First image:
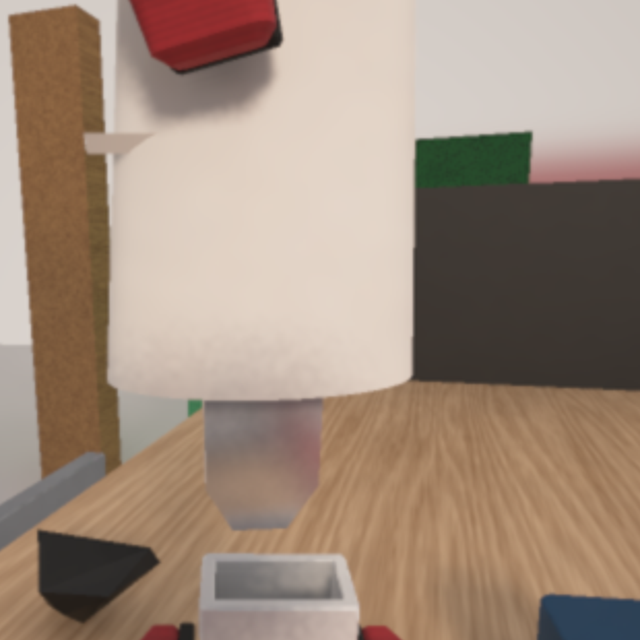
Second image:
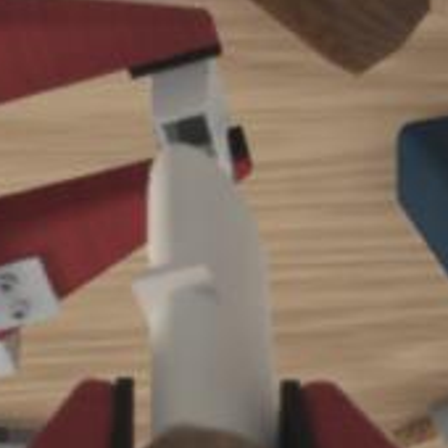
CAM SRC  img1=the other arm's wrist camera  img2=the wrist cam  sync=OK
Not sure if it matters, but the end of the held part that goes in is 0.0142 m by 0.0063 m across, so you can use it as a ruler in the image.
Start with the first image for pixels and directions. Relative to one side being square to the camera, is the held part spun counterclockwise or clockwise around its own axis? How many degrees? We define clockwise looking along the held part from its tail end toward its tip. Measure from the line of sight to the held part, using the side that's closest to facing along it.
Counterclockwise, 7°
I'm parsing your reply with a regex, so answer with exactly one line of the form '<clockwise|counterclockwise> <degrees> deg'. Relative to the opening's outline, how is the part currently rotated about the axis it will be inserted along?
counterclockwise 4 deg
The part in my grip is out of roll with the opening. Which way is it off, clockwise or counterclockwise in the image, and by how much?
Counterclockwise, by 4°.
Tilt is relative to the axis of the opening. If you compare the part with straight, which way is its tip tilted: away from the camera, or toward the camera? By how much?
Away from the camera, 3 degrees
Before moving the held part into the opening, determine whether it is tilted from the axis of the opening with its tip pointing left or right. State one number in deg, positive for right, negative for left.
0
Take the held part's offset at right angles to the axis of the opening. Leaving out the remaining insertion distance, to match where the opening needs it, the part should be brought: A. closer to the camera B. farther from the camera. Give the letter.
A
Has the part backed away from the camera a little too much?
Yes
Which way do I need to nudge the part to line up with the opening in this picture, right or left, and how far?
Right, 2.5 mm
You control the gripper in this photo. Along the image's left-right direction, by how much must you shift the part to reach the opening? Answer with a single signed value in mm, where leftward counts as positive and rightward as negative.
-2.5 mm
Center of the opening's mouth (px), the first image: x=276, y=578
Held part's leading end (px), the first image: x=258, y=522
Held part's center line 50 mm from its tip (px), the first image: x=265, y=120
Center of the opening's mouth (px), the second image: x=193, y=154
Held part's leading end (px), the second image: x=207, y=161
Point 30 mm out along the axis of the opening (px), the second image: x=203, y=261
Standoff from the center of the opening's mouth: 6.6 mm
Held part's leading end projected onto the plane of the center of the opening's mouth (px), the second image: x=204, y=141
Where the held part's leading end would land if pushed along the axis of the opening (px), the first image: x=257, y=565
